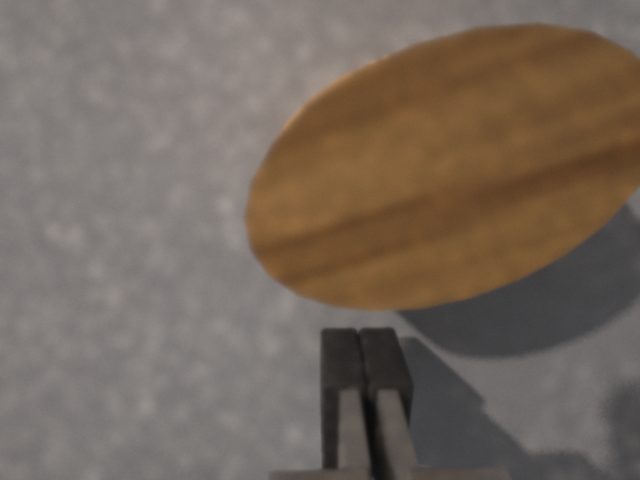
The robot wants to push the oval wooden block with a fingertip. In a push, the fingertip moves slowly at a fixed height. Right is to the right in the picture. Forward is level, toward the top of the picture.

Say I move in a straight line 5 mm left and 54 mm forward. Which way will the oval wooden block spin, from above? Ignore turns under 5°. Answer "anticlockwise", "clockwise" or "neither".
clockwise

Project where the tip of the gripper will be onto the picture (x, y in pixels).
(340, 141)
